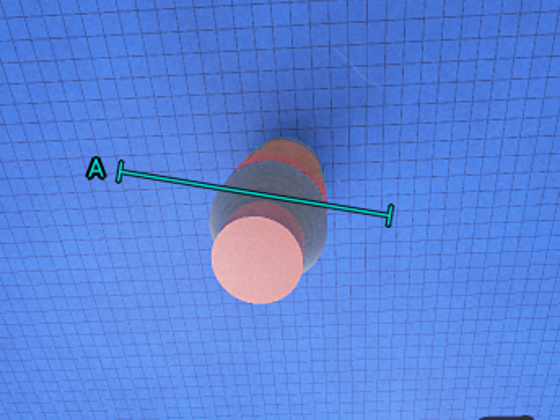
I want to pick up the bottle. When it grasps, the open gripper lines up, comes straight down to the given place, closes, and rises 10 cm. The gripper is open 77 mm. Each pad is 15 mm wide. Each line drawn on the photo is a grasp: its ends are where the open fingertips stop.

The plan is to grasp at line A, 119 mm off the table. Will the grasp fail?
Yes
